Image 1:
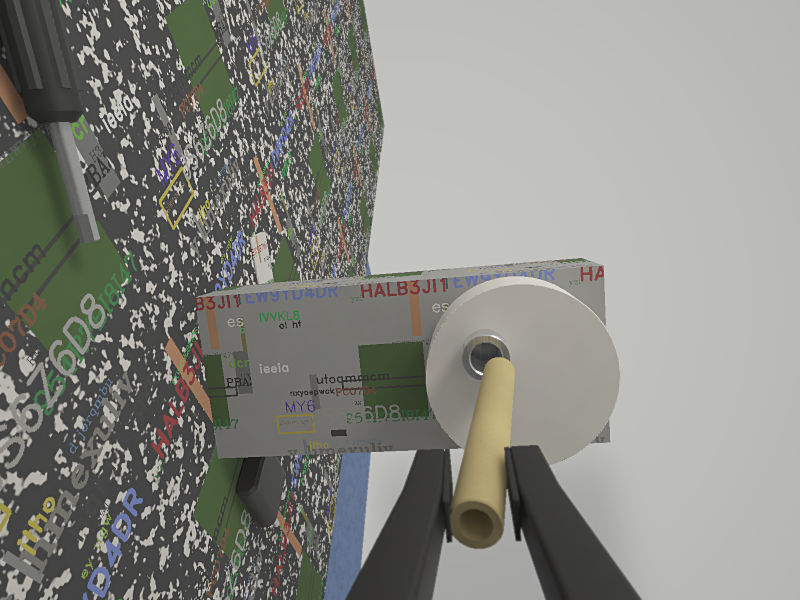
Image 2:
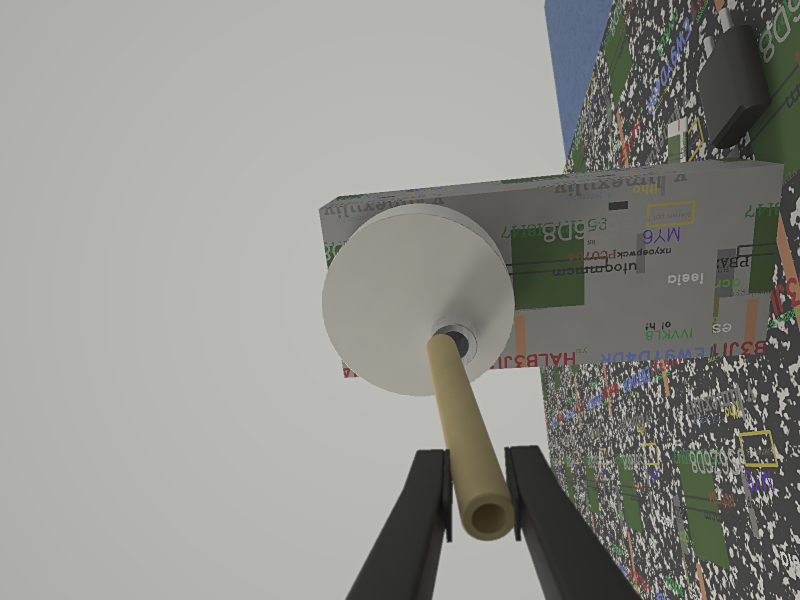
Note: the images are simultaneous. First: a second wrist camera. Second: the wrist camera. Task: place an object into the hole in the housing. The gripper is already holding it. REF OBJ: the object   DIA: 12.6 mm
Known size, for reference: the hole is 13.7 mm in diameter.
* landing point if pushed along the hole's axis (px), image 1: (497, 365)
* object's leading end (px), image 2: (441, 348)
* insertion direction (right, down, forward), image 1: [0.11, -0.15, 0.98]
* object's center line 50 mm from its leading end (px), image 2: (456, 403)
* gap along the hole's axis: 9.4 mm
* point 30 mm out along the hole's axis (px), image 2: (453, 377)
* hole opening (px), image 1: (486, 358)
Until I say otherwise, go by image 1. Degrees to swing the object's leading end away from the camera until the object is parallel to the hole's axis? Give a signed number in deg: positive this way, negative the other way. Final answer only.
1
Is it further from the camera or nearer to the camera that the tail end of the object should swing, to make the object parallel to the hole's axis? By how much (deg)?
nearer, 1°
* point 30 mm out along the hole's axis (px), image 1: (490, 379)
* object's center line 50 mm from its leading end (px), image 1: (491, 421)
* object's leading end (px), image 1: (499, 371)
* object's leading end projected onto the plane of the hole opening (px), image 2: (441, 339)
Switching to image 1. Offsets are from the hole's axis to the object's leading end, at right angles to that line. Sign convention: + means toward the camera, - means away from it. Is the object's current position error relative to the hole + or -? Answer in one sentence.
The error is -.
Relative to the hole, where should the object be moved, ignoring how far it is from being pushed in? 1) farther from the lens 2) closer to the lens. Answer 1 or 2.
2
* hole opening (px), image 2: (453, 346)
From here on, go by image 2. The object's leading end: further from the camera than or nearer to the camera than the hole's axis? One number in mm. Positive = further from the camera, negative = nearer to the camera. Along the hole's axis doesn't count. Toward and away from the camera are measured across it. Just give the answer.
-2.9
